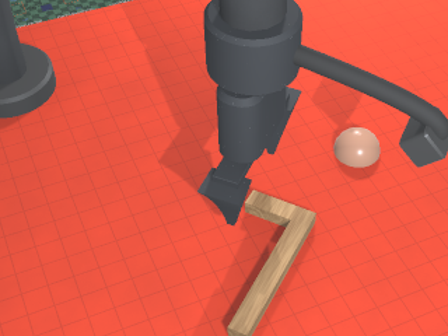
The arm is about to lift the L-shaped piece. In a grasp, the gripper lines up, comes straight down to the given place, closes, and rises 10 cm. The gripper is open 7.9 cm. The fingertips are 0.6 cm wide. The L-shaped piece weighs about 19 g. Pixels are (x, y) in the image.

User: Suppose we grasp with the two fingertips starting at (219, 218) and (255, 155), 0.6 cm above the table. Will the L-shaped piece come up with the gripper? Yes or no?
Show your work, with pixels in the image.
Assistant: Way in: clear.
Between the pads: nothing. They close 1.2 cm to the side of it.
Answer: No
